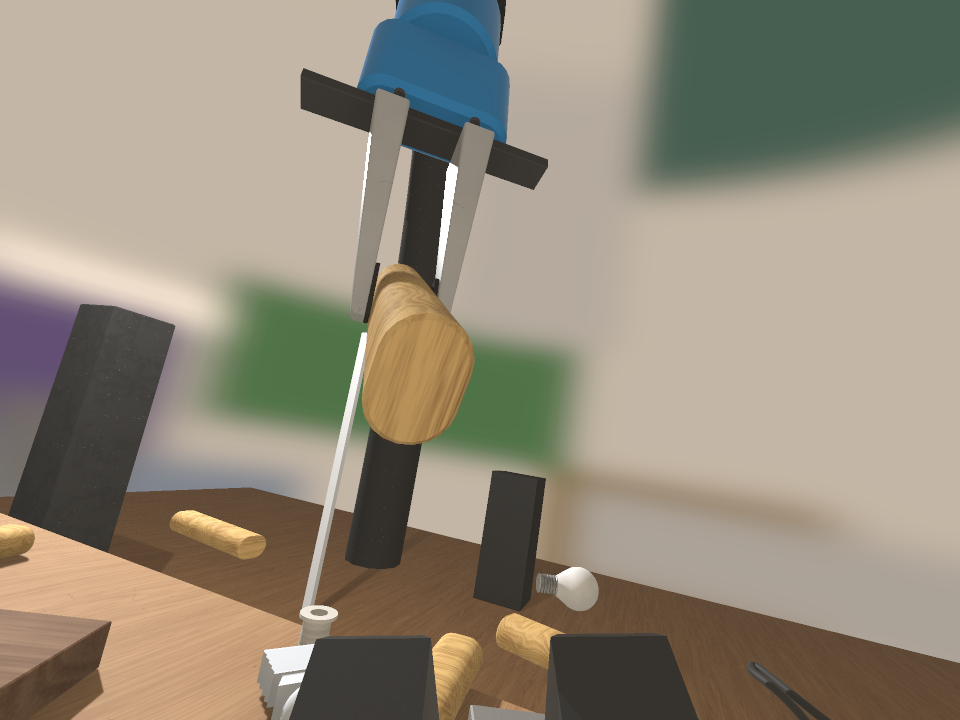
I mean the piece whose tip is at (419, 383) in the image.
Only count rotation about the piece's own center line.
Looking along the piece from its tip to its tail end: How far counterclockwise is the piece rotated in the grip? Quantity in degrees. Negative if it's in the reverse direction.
-5
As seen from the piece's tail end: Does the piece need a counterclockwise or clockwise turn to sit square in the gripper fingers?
clockwise
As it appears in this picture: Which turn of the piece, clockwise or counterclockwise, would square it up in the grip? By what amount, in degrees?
counterclockwise, 5°
